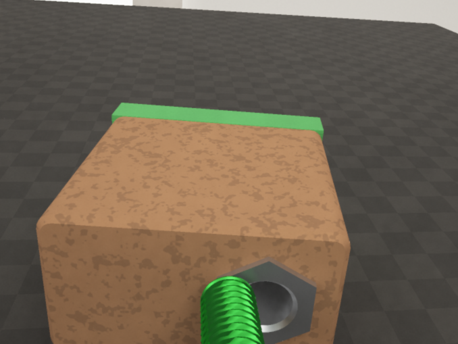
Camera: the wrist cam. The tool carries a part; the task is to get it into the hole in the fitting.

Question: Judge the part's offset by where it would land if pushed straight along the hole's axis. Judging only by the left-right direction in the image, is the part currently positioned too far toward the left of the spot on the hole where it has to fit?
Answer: Yes

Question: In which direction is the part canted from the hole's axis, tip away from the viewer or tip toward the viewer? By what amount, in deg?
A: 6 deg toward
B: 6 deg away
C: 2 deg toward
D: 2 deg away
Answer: B

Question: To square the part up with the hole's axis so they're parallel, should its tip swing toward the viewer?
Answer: yes

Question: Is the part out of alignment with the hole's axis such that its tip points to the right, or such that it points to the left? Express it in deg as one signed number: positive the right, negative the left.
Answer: -8

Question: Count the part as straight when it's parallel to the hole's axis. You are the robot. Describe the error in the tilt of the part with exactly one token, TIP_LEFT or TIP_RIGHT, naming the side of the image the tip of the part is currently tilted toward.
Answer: TIP_LEFT

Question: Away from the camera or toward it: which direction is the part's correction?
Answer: Away from the camera.

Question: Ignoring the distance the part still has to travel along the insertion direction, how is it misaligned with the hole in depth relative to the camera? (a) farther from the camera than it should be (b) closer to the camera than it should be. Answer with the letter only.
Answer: b

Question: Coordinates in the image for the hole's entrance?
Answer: (264,307)

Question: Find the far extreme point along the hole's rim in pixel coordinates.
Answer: (262,328)

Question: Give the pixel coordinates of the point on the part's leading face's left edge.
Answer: (202,299)

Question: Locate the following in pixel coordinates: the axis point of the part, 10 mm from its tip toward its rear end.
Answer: (230,321)

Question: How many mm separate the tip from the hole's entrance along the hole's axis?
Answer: 2 mm

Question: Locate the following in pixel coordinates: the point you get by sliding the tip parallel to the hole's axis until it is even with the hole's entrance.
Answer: (228,292)
